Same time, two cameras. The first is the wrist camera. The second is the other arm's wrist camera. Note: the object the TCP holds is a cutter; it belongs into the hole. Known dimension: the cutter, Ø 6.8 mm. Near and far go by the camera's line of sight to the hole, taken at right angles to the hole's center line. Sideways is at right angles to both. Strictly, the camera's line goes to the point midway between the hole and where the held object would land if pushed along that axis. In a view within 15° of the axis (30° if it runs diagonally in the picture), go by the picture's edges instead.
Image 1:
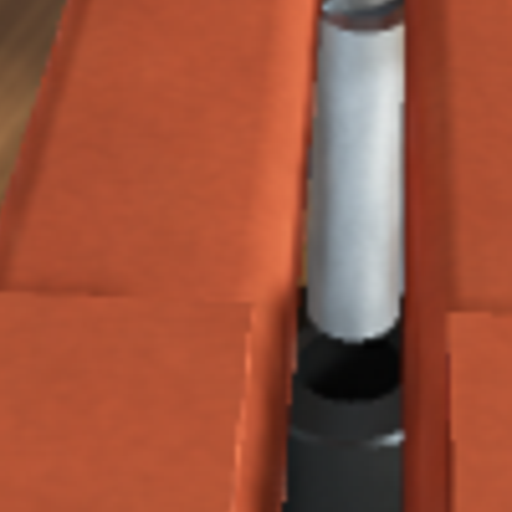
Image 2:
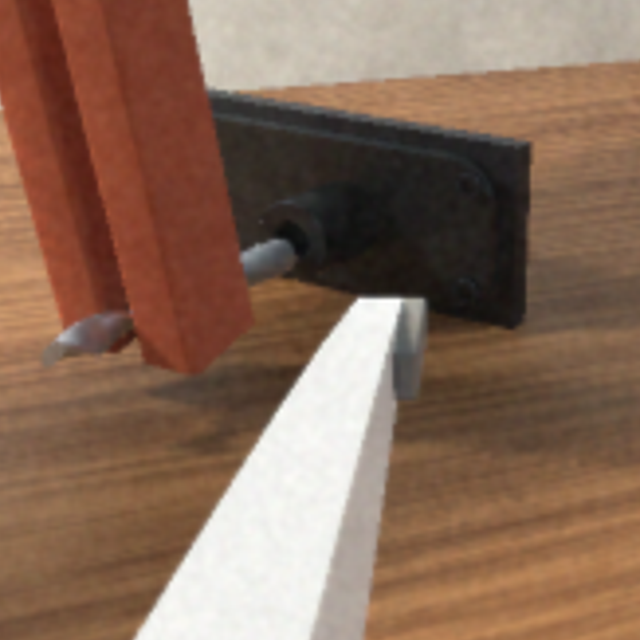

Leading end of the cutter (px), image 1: [352, 312]
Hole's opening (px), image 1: [350, 356]
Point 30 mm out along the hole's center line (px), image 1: [364, 23]
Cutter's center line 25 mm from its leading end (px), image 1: [362, 37]
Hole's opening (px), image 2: [290, 242]
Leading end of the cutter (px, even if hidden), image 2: [283, 254]
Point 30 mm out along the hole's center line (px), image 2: [193, 283]
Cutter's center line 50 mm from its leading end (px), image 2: [110, 329]
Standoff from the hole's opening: 2.4 mm
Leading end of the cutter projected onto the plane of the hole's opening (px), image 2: [290, 251]
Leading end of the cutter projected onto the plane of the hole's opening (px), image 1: [351, 337]
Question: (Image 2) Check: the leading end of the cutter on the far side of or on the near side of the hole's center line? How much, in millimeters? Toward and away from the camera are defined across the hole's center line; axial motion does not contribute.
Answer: Far side, 1.0 mm
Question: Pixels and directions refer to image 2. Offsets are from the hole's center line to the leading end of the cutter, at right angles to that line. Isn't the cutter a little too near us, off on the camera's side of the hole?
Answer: No
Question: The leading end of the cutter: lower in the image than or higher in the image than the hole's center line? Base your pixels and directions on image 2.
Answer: Lower
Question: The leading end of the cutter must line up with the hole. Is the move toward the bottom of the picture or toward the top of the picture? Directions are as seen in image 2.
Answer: Up
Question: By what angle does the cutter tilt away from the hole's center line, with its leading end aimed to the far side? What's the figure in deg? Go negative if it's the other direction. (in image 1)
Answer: 0
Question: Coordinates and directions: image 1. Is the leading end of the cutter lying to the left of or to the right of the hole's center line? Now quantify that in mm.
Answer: 0.0 mm
